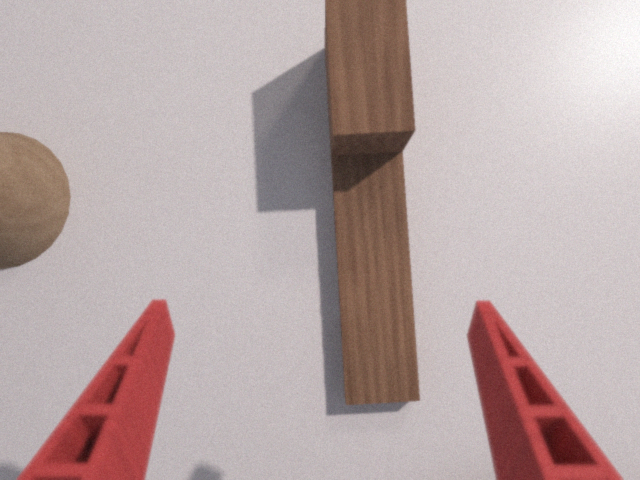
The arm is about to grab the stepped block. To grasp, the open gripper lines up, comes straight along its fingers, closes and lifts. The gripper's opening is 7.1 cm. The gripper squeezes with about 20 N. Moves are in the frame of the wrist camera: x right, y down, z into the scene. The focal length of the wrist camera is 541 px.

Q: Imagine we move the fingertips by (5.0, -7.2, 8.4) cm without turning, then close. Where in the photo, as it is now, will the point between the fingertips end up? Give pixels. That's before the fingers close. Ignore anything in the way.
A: (447, 103)

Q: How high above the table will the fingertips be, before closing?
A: 2.7 cm

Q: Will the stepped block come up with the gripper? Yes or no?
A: No
